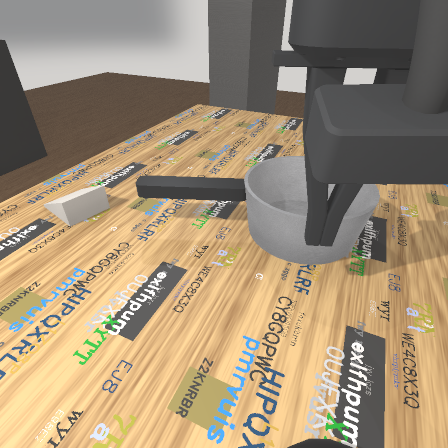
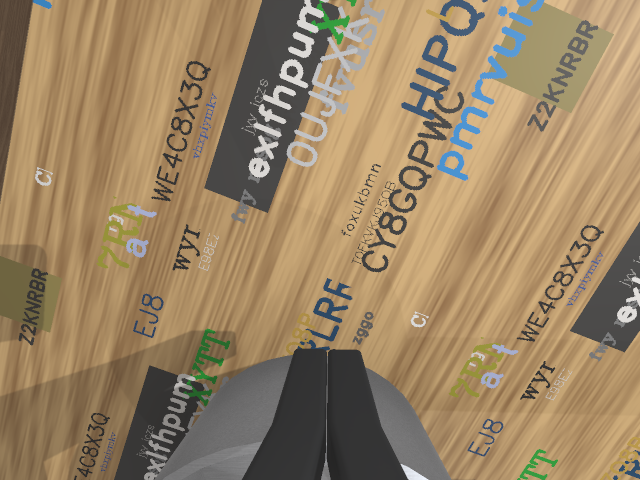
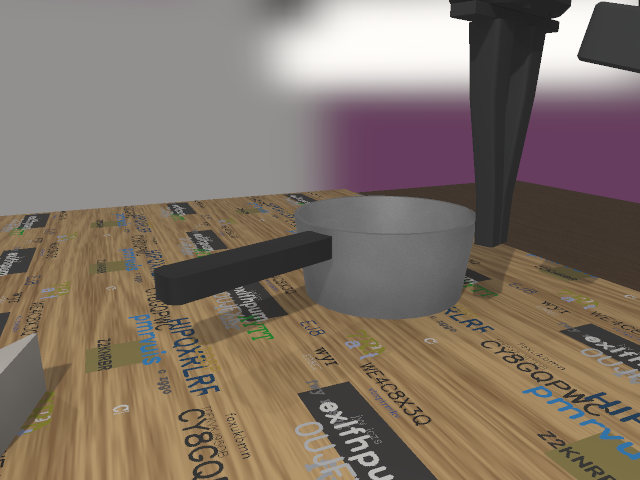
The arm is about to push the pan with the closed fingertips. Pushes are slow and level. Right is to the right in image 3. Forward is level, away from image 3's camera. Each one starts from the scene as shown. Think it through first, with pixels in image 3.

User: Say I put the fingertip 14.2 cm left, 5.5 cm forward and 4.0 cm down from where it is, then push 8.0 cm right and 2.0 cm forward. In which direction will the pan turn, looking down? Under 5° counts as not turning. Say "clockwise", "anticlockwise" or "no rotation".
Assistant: Center of mass: [376, 261]
Path: [261, 277] to [370, 267]
Looking along the push, its line passes 1.4 cm left of the center of mass.
Pushing on the left turns it clockwise.
Answer: clockwise

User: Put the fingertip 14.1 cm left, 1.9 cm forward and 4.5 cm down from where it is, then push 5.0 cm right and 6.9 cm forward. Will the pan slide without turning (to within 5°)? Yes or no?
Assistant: Center of mass: [376, 261]
Path: [256, 303] to [331, 268]
Looking along the push, its line passes 4.1 cm left of the center of mass.
Pushing on the left turns it clockwise.
Answer: No

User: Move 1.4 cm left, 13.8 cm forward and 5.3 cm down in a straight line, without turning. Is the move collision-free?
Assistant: Path of the gripper's tip: [490, 242] to [418, 258]
Height above the table: 5.3 cm to 0.0 cm
After 2.4 cm, a finger hits the pan at [466, 225].
Answer: No.

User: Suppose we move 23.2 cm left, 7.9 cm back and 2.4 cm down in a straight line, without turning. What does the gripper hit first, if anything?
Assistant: Path of the gripper's tip: [490, 242] to [24, 345]
Height above the table: 5.3 cm to 2.9 cm
After 16.1 cm, a finger hits the pan at [205, 297].
Answer: The pan
